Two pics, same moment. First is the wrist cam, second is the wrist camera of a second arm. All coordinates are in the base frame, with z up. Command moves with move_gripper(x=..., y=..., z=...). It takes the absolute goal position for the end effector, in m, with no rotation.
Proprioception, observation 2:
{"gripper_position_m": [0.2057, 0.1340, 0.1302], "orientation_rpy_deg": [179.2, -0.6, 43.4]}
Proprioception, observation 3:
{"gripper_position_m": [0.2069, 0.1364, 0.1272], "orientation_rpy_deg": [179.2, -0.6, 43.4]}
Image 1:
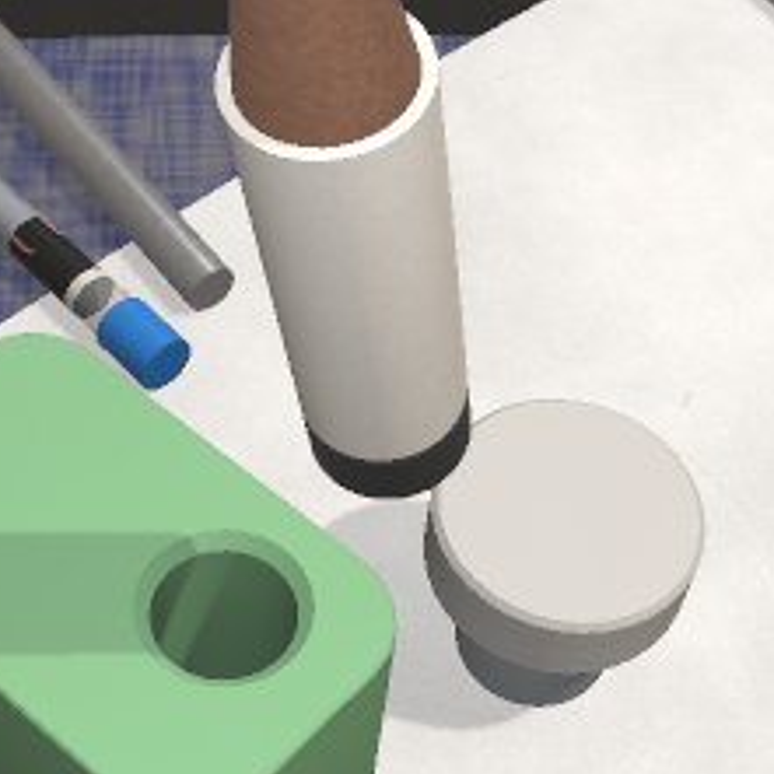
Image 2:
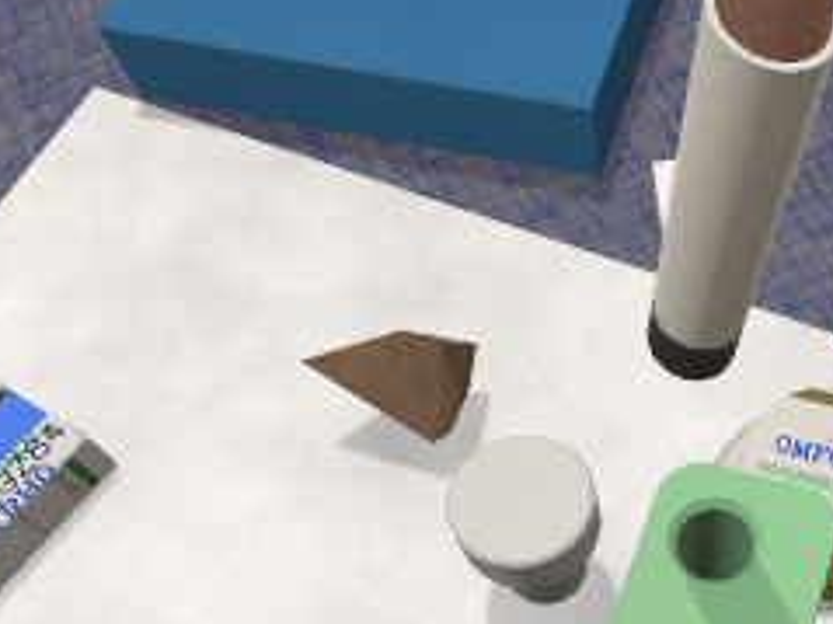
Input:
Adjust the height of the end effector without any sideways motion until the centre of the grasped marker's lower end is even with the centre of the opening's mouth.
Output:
move_gripper(x=0.2069, y=0.1364, z=0.0893)
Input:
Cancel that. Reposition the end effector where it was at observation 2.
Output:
move_gripper(x=0.2057, y=0.1340, z=0.1302)
